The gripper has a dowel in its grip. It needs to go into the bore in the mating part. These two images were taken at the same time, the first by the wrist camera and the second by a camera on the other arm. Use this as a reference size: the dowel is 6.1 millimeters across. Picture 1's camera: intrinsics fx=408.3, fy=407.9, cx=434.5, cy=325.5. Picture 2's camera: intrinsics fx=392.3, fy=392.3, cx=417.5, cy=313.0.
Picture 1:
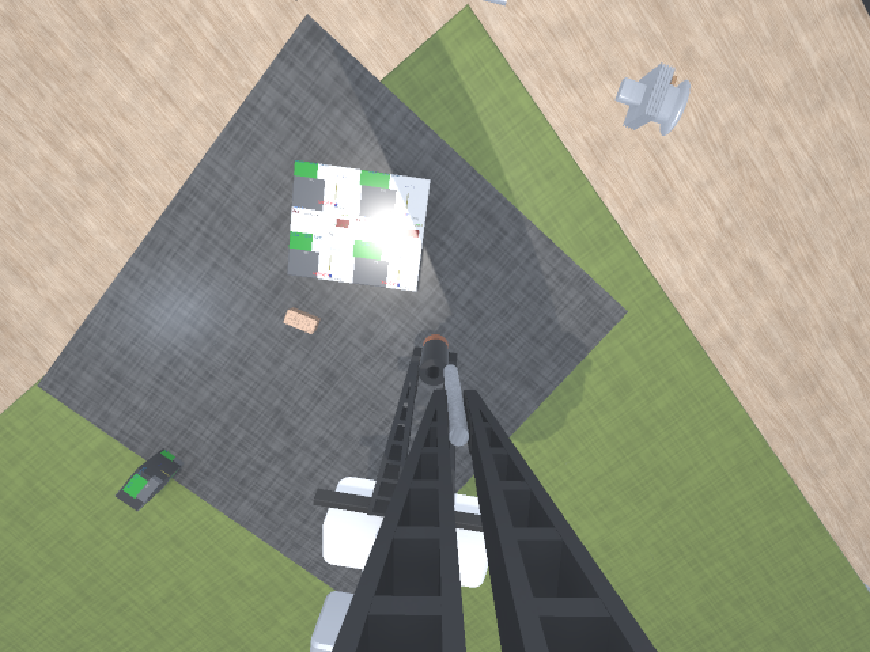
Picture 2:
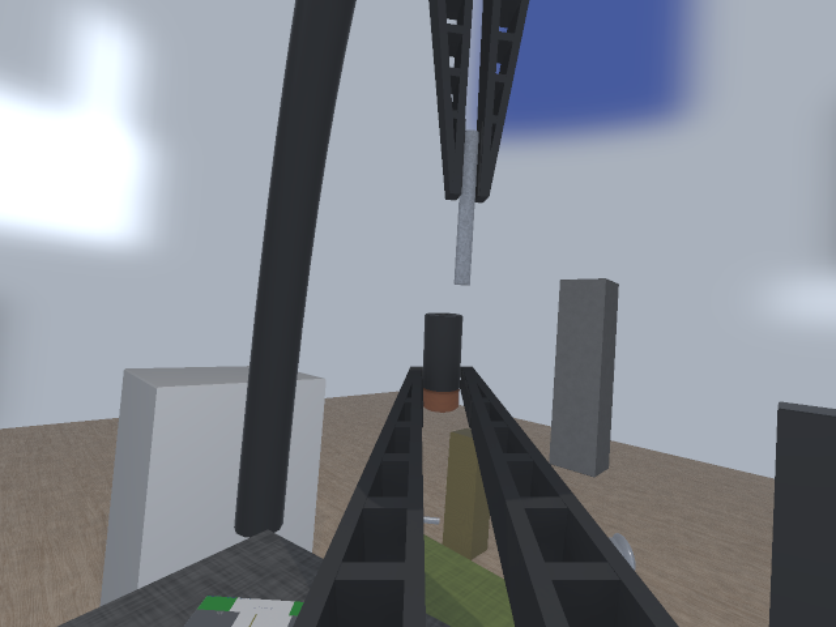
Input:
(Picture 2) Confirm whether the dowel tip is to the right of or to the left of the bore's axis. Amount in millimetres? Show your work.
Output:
Tip at (461, 284), bore at (443, 314)
Gap along the axis ≈ 11.0 mm
Pushed straight in, it lands at (460, 313)
Its miss has a component of 16.6 px to the right
Scale that way ≈ 2.68 px/mm
Offset = 16.6 / 2.68 = 6.2 mm
Answer: 6.2 mm right
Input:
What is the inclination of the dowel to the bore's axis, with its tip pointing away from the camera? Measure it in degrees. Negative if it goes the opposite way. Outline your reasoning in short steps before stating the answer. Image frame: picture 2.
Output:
If it were straight, the dowel would be seen about 89° from end-on
It's seen about 94° from end-on
Its rear end leans 94 - 89 = 5° further from the camera, so its tip points nearer to the camera
Answer: -5
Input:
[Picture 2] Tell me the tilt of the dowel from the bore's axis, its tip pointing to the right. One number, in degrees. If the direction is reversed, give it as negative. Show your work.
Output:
Tip at (461, 284)
50 mm back along its center line: (469, 152)
If it were straight, that would be at (468, 148)
The difference has a component of 1.9 px to the right
At about 2.69 px/mm, that's 1.9 / 2.69 = 0.7 mm
Its rear end leans asin(0.7 / 50) = 1° that way, so its tip points to the left
Answer: -1
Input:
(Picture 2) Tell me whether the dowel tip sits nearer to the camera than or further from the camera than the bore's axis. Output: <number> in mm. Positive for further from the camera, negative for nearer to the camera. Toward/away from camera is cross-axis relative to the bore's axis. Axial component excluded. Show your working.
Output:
Picture 2: tip at (461, 284), bore at (443, 314)
Picture 1: tip at (450, 371), bore at (433, 372)
Let g be the gap along the axis, d the offset away from picture 2's camera, and s the offset to the right in picture 2
s ≈ 6.2 mm
In picture 2 it looks 11.6 mm out along the axis: 0.99 g + 0.1 d = 11.6
In picture 1 it looks -1.2 mm out along the axis: 0.42 g - 0.9 d + 0.14 s = -1.2
Solving: g = 11.0 mm, d = 7.4 mm
Answer: 7.4
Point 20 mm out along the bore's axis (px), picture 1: (432, 392)
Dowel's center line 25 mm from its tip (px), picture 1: (453, 393)
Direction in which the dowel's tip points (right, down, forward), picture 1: [0.00, -0.23, 0.97]
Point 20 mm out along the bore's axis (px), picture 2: (446, 259)
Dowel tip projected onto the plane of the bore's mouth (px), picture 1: (450, 361)
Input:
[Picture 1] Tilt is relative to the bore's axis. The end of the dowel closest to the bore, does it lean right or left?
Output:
It leans left.
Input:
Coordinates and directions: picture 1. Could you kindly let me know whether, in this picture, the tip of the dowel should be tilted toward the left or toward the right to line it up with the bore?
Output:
The tip should be tilted toward the right.
